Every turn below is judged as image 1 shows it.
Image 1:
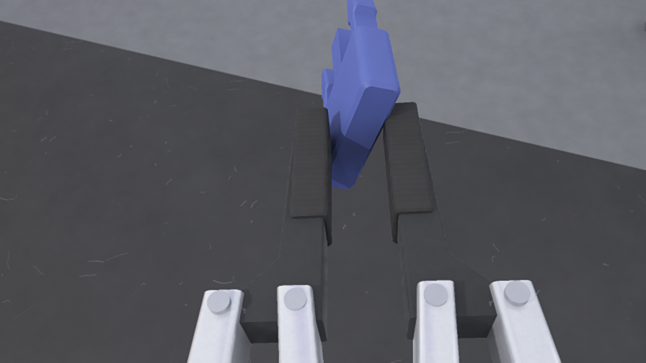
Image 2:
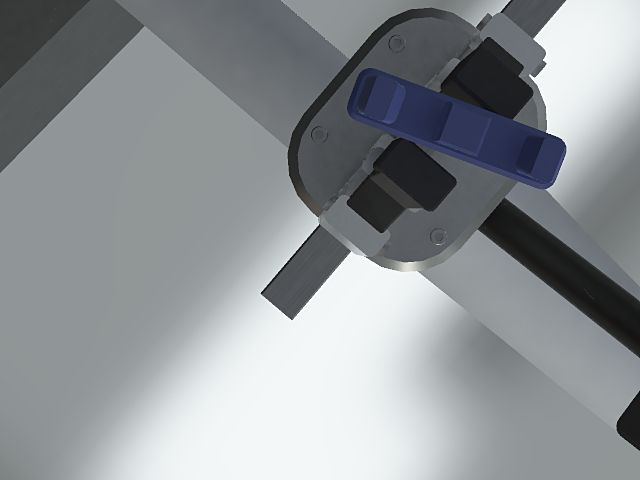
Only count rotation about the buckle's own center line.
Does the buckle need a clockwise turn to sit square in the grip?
No
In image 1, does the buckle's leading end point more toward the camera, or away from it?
Away
